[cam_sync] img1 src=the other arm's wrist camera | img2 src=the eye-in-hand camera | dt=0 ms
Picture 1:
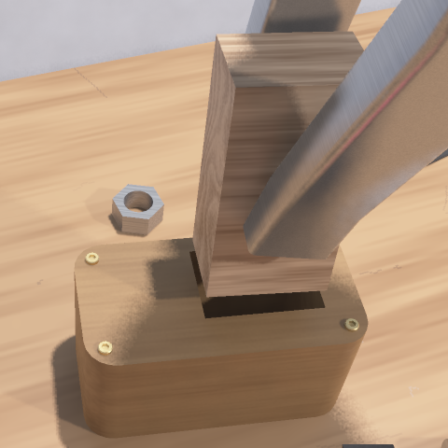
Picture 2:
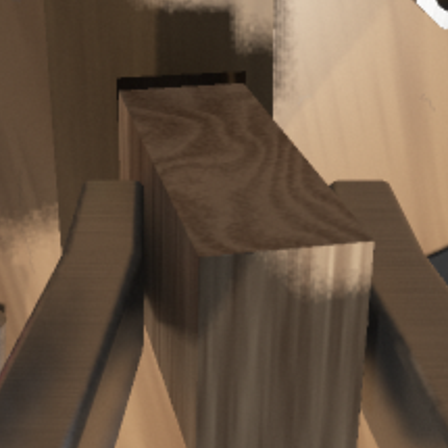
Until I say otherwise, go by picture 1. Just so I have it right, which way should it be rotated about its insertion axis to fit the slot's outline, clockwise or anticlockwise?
Anticlockwise
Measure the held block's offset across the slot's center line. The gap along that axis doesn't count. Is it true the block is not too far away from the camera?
Yes
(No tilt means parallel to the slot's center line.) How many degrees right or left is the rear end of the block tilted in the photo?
2.0° left.
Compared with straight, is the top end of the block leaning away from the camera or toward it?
Away
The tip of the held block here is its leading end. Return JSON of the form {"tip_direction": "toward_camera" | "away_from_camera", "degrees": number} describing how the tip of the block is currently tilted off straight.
{"tip_direction": "toward_camera", "degrees": 6.5}
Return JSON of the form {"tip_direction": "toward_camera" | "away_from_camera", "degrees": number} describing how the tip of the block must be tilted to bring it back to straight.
{"tip_direction": "away_from_camera", "degrees": 6.5}
